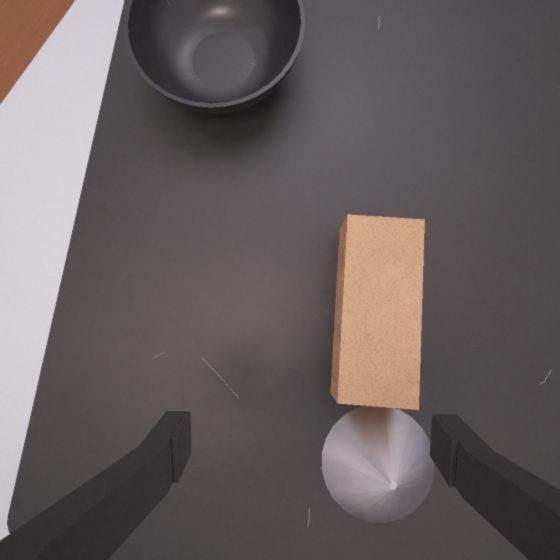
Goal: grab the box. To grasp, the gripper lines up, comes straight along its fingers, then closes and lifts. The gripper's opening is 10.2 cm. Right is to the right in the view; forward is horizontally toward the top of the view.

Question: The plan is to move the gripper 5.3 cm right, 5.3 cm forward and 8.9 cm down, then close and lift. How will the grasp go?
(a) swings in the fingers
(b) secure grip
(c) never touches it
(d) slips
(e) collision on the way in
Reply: b
